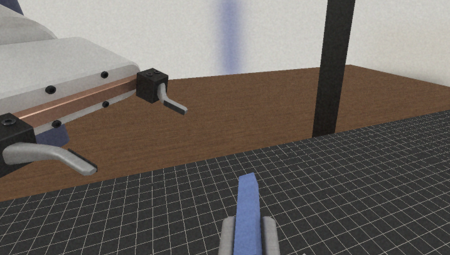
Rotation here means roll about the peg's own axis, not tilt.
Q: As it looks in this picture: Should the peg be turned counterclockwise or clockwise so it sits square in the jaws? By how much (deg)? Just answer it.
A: 19° clockwise
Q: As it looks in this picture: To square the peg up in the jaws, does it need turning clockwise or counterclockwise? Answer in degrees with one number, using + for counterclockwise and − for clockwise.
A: -19
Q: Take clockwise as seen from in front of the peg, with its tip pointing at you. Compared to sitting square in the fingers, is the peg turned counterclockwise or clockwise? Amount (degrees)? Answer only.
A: 19° clockwise
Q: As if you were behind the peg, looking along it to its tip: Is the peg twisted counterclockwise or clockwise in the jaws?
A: counterclockwise
